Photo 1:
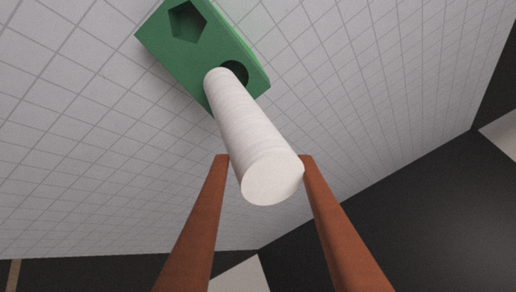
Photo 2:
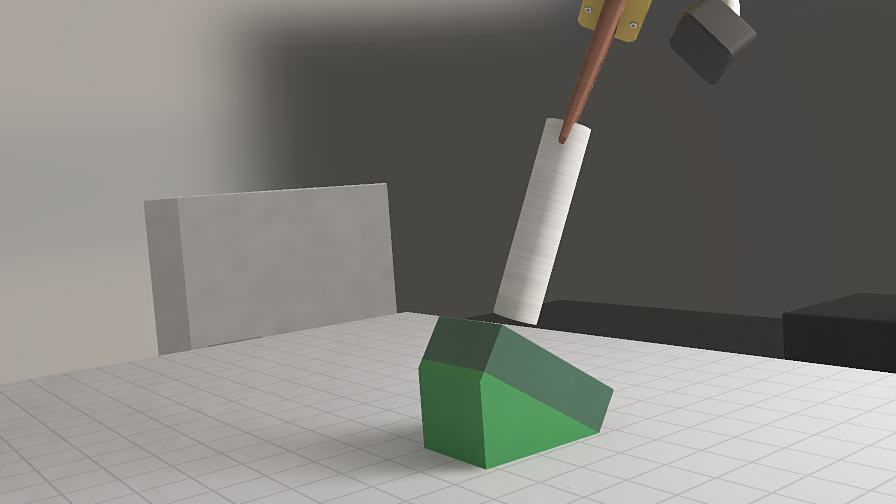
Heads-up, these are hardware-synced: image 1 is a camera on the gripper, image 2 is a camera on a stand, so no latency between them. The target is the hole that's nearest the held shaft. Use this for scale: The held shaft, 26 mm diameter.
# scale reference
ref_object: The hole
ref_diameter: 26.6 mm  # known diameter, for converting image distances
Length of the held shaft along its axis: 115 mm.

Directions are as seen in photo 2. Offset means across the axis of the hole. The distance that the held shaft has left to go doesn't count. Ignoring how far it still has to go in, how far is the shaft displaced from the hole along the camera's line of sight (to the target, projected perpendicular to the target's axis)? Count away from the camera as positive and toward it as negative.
+8.2 mm

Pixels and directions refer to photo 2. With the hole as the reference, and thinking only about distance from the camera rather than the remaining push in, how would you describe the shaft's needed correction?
Closer to the camera

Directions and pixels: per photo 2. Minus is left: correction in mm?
2.8 mm

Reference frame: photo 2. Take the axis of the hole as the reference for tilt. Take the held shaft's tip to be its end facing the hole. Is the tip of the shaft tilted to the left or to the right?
The tip is tilted to the right.

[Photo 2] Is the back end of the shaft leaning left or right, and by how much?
Left, 5°

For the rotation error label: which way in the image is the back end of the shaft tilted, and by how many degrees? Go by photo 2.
Left, 5°

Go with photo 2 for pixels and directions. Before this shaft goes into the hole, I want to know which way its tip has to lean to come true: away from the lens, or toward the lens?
Toward the lens
